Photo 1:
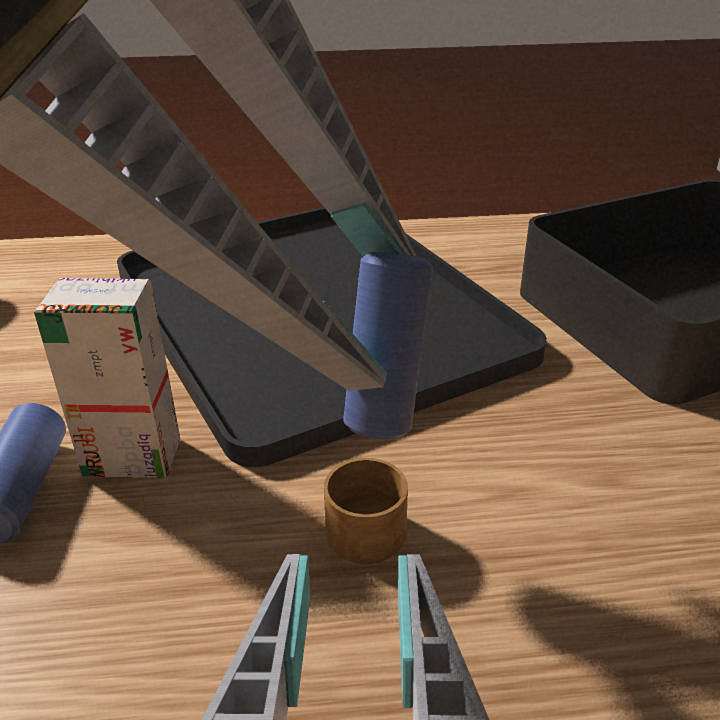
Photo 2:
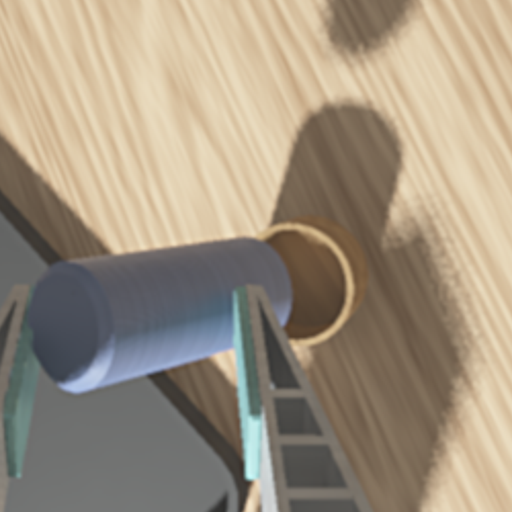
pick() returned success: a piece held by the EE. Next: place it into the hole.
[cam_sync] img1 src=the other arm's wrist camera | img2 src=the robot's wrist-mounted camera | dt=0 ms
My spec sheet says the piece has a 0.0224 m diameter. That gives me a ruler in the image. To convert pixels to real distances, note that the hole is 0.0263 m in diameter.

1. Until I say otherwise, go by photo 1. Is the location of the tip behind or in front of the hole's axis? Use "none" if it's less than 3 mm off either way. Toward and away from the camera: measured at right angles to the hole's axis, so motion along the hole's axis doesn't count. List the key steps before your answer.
Photo 1: tip at [376, 428], hole at [365, 486]
Photo 2: tip at [254, 287], hole at [292, 284]
Let g be the gap along the axis, d the offset away from photo 1's camera, and s the offset to the right in photo 1
s ≈ 3.6 mm
In photo 1 it looks 18.4 mm out along the axis: 0.72 g + 0.7 d - 0.01 s = 18.4
In photo 2 it looks 7.3 mm out along the axis: 0.28 g + 0.92 d - 0.29 s = 7.3
Solving: g = 23.8 mm, d = 1.8 mm
=> none
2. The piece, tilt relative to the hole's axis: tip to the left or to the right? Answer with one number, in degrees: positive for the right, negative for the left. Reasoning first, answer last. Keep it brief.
Tip at [376, 428]
50 mm back along its center line: [395, 277]
If it were straight, that would be at [377, 295]
The difference has a component of 18.6 px to the right
At about 3.34 px/mm, that's 18.6 / 3.34 = 5.6 mm
Its tail end leans asin(5.6 / 50) = 6° that way, so its tip points to the left
=> -6
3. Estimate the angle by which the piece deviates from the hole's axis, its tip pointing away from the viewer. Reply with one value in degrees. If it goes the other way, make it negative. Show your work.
If it were straight, the piece would be seen about 50° from end-on
It's seen about 70° from end-on
Its tail end leans 70 - 50 = 20° away from the viewer, so its tip points toward the viewer
=> -20
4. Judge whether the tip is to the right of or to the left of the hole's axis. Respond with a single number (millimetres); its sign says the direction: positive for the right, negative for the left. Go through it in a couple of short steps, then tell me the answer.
Tip at [376, 428], hole at [365, 486]
Gap along the axis ≈ 23.9 mm
Pushed straight in, it lands at [376, 482]
Its miss has a component of 10.6 px to the right
Scale that way ≈ 2.91 px/mm
Offset = 10.6 / 2.91 = 3.6 mm
=> 3.6
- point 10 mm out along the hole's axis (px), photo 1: [365, 464]
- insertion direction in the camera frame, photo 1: [0.01, 0.82, 0.57]
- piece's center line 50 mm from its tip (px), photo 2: [88, 321]
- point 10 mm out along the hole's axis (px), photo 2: [282, 291]
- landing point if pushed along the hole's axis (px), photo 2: [280, 271]
